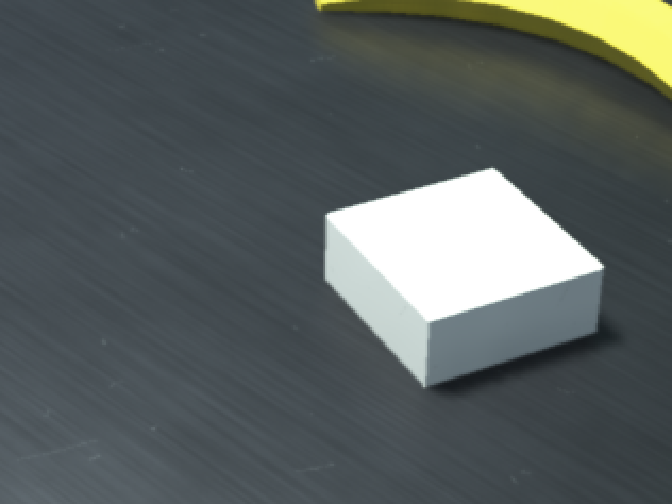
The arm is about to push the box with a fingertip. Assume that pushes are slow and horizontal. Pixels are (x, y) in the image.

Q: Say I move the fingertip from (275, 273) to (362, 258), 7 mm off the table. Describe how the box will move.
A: It slides, and turns clockwise by about 20° (seen from above).
